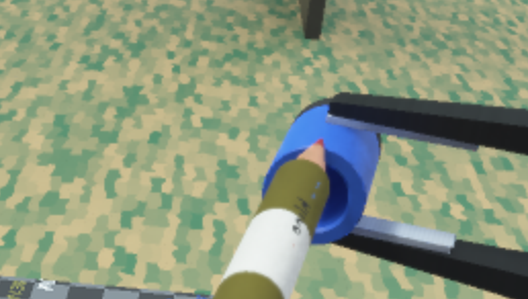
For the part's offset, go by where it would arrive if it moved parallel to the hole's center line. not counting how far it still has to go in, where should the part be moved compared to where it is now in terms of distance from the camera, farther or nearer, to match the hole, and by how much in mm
farther, 15.0 mm
